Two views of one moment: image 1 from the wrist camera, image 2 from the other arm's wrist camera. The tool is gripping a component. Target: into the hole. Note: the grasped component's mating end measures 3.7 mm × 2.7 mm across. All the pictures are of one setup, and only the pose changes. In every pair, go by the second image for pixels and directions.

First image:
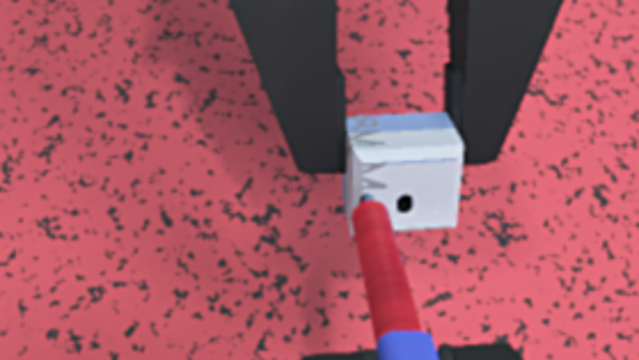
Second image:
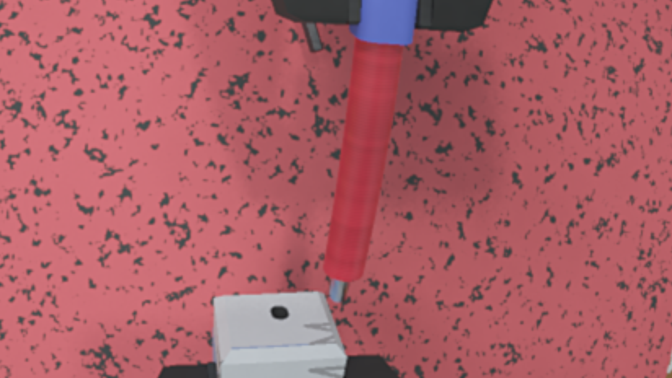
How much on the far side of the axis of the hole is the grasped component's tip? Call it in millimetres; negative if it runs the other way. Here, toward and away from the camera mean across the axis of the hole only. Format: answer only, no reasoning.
-3

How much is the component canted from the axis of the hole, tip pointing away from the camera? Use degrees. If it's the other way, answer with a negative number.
2

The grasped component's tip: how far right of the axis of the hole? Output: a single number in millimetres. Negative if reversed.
9

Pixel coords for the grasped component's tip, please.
(337, 295)

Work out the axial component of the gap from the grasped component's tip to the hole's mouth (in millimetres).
7

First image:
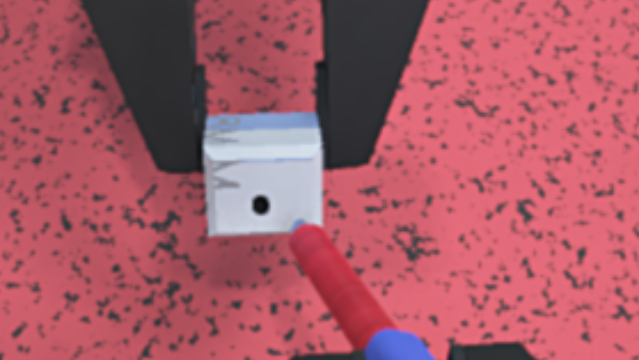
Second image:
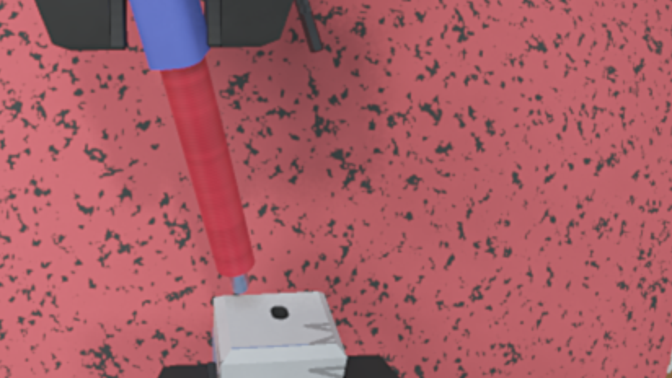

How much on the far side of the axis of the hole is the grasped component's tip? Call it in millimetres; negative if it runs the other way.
1

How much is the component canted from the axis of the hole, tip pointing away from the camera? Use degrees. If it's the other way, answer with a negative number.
8

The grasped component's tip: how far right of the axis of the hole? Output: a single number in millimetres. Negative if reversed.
-7

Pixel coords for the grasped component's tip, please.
(241, 286)

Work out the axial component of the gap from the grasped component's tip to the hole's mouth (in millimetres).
4
